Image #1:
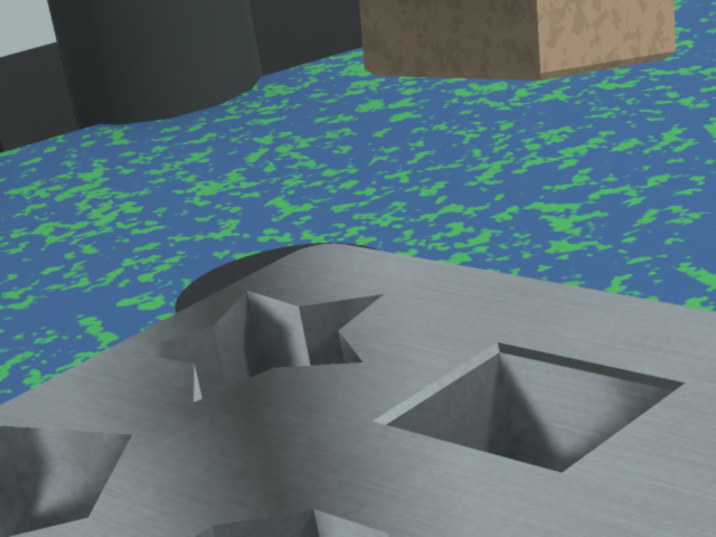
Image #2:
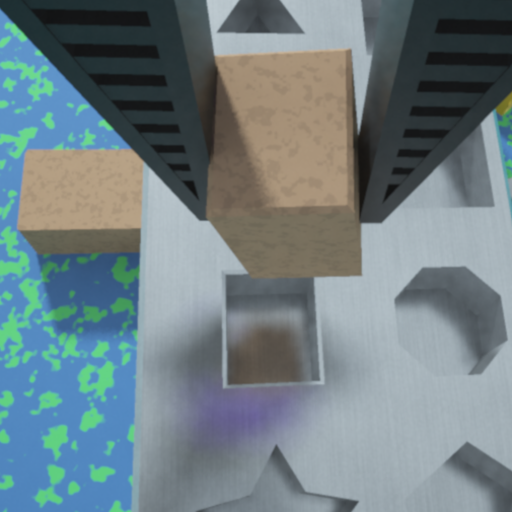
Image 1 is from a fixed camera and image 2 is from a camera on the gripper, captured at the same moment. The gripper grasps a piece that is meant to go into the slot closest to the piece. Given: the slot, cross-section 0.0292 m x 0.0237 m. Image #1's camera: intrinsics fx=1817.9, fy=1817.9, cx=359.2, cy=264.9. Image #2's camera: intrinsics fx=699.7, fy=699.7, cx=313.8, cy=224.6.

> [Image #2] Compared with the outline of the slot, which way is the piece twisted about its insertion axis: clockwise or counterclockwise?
It's twisted clockwise.
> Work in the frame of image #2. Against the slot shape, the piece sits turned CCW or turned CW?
CW
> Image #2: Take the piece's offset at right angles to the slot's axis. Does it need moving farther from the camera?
No.
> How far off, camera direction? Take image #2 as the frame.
12.7 mm too far from the camera.
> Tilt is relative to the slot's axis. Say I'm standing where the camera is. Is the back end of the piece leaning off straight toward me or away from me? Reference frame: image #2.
Toward
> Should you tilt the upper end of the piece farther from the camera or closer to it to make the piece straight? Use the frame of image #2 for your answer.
farther
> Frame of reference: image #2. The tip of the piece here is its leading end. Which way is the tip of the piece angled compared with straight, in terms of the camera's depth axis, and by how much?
Away from the camera, 5.7°
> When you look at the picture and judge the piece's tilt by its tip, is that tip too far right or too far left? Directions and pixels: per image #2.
The tip is too far right.
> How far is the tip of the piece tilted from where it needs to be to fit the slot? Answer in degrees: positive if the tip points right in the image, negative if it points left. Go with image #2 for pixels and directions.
+10.2°
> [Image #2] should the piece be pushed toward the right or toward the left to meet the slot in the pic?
toward the left
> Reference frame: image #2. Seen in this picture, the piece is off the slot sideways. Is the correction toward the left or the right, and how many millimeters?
Toward the left, 2.9 mm
